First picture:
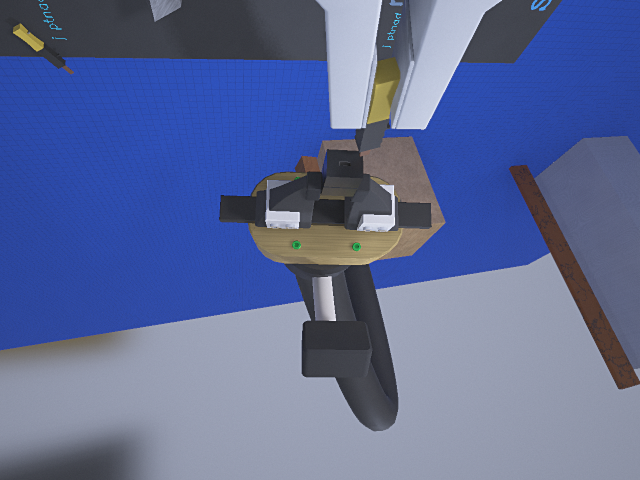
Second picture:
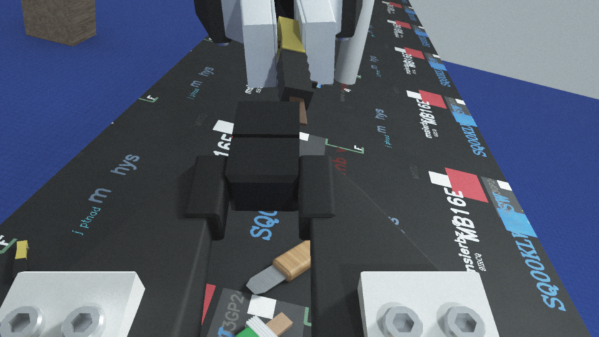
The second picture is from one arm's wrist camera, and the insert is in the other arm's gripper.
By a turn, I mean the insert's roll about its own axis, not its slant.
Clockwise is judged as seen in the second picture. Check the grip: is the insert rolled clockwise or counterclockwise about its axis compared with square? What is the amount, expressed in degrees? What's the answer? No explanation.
clockwise, 16 degrees

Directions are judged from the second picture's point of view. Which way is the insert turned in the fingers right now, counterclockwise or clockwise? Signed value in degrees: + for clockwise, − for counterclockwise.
16

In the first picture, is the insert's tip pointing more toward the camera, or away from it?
away

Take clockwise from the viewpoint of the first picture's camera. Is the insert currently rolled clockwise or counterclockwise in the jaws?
counterclockwise
